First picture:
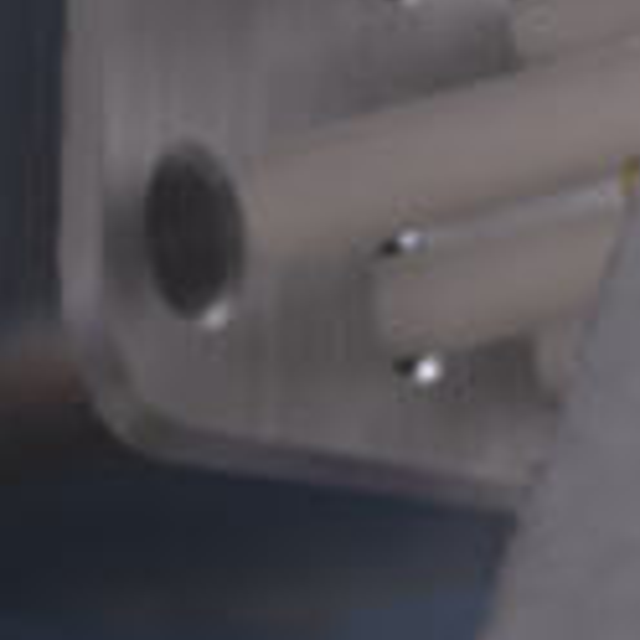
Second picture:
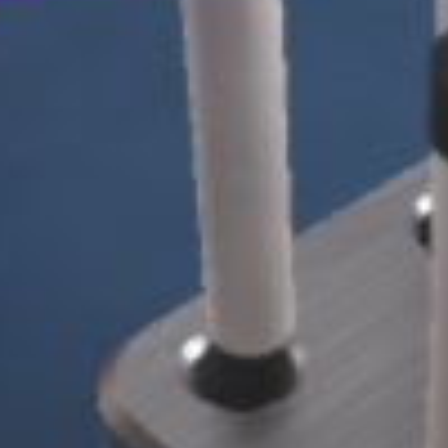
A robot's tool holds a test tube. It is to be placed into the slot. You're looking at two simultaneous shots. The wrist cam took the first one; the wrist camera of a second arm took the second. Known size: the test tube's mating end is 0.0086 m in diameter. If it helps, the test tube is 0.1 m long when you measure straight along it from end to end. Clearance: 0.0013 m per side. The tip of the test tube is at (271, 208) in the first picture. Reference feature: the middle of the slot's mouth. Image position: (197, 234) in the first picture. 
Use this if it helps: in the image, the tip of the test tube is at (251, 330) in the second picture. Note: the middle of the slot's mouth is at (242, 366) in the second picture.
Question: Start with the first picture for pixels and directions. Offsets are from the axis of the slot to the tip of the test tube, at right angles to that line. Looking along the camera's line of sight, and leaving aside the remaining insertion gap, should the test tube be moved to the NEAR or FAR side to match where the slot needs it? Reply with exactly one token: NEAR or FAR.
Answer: NEAR

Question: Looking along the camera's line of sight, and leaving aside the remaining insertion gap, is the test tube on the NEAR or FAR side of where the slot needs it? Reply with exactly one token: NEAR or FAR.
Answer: FAR

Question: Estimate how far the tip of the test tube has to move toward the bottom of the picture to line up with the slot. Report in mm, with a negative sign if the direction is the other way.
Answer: 0.6

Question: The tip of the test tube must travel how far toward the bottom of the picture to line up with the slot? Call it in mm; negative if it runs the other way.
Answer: 0.6

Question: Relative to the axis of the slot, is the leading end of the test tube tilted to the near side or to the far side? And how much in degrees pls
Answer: 2° to the far side

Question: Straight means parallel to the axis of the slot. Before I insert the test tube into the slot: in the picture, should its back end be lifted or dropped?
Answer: Dropped

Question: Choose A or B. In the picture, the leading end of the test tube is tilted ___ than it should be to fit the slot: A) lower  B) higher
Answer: A

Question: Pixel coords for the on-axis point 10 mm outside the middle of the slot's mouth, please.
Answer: (332, 201)

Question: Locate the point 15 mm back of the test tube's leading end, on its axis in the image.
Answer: (471, 152)

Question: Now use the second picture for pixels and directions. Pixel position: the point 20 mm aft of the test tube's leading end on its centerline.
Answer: (241, 168)

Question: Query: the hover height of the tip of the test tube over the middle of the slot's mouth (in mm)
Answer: 5.1

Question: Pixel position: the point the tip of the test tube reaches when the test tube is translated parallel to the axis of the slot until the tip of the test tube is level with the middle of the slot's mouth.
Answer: (253, 366)

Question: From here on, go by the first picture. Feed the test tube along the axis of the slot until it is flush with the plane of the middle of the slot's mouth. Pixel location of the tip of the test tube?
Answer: (203, 224)
